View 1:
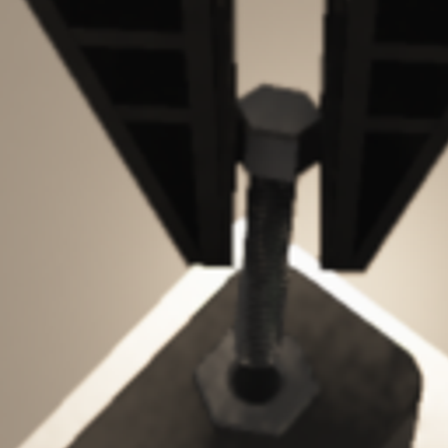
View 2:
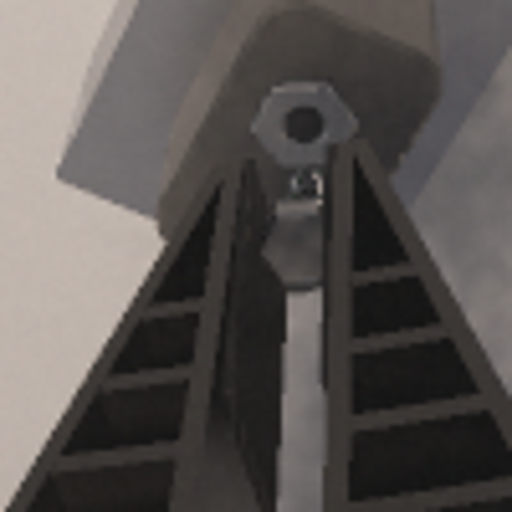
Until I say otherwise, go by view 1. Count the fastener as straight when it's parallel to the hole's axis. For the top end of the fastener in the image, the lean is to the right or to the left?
right

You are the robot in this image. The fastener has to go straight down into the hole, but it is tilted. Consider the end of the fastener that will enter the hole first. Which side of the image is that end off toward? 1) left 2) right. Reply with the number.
1

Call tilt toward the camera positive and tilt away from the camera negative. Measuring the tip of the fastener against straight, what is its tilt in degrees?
+20.3°

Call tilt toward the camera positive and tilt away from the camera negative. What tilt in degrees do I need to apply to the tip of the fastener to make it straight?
-20.3°

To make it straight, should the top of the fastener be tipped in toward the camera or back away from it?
It should be tipped 20.3 degrees in toward the camera.

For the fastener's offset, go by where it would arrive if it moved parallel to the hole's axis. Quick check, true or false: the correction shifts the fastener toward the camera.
False

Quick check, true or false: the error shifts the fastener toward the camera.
True
